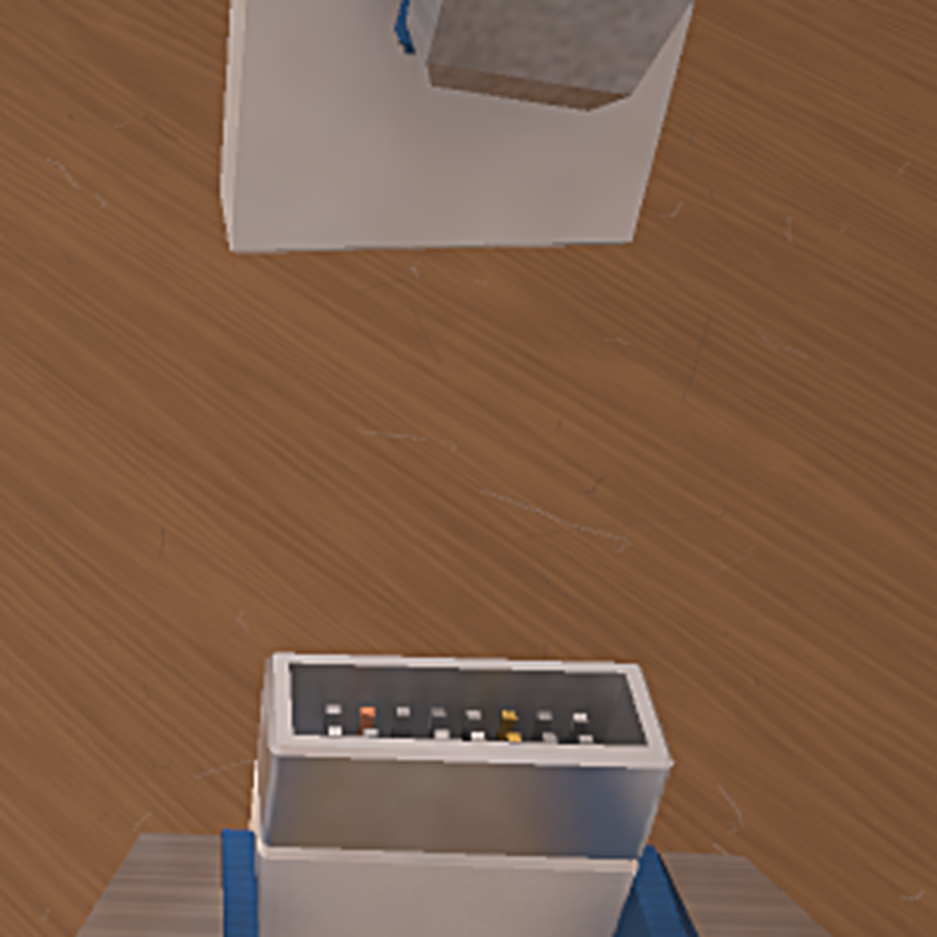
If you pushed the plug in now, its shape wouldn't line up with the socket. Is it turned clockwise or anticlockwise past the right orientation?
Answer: It's turned anticlockwise past it.
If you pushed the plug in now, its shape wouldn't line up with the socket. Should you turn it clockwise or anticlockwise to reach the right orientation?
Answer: Turn it clockwise.
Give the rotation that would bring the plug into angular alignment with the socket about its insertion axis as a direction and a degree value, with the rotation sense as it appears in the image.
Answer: clockwise 4.5 deg
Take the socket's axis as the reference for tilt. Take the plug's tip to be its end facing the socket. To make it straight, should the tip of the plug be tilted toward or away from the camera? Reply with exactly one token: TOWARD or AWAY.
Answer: TOWARD
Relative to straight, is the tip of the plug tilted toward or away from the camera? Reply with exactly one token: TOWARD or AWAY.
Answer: AWAY
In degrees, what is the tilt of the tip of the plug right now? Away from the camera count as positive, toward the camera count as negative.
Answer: +2.9°
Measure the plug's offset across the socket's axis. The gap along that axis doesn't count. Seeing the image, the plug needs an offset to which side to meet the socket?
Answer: The right
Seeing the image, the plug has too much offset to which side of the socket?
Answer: The left
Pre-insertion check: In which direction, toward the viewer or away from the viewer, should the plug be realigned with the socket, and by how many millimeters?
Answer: Toward the viewer, 6 mm
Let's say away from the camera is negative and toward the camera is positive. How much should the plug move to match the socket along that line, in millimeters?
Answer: +6 mm
